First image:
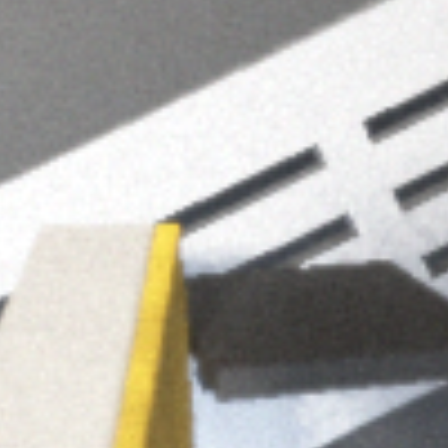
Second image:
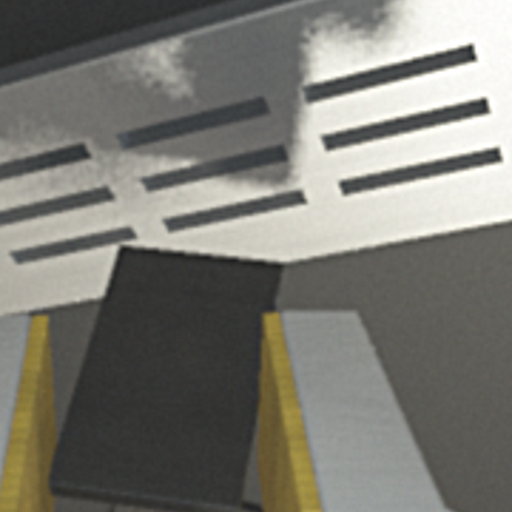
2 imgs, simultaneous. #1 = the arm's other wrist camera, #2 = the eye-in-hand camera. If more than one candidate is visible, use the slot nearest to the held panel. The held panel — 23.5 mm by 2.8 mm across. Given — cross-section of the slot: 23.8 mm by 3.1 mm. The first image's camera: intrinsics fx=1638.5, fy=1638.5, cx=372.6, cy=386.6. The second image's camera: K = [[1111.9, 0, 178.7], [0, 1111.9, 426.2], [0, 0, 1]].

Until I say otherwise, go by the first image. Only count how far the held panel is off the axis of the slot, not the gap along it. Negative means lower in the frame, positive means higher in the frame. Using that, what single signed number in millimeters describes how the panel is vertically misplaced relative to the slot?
+1.7 mm
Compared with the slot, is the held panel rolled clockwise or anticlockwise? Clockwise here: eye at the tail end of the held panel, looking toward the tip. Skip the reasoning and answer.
clockwise
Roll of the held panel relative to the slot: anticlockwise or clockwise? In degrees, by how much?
22 degrees clockwise
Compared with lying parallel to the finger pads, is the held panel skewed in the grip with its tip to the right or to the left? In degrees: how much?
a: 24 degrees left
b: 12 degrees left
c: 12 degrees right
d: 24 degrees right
b
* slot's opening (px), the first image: [260, 269]
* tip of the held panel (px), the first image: [276, 281]
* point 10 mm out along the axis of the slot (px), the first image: [275, 284]
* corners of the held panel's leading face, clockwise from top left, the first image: [159, 277], [387, 258], [388, 285], [161, 304]
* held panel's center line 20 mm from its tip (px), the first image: [313, 317]
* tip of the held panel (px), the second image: [200, 258]
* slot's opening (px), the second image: [212, 169]
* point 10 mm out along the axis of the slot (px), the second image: [202, 213]
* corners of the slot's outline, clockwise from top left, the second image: [138, 177], [283, 143], [290, 160], [147, 193]
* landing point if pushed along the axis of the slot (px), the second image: [219, 178]
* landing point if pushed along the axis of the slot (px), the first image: [250, 255]
